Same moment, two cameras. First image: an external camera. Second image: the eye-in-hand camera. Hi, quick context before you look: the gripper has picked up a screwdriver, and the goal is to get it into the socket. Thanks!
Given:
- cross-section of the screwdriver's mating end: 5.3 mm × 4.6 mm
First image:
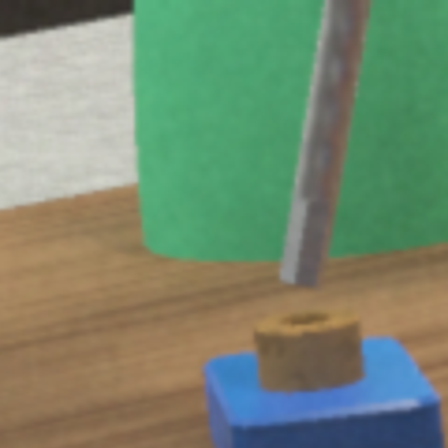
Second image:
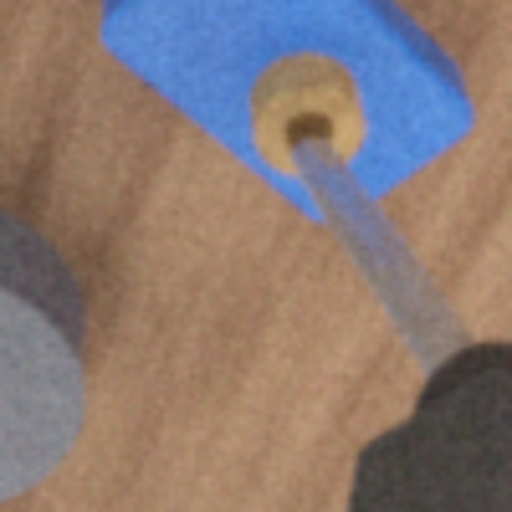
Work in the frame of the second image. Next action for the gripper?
Swing the screwdriver's tail end 11 deg left and 12 deg away from the camera, pivoting on its leading end. Twist it 5 deg clockwise, as seen from its tail end. Then push it straight in.
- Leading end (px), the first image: (300, 286)
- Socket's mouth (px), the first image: (305, 319)
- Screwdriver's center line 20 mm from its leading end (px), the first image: (329, 114)
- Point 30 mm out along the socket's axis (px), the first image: (279, 59)
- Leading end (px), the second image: (312, 156)
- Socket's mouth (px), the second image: (310, 134)
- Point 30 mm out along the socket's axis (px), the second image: (340, 313)
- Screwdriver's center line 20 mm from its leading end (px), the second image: (364, 231)
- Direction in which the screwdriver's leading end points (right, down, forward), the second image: [-0.25, -0.55, 0.79]
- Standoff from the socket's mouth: 3.9 mm
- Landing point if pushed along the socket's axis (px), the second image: (308, 136)
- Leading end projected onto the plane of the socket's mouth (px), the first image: (303, 319)
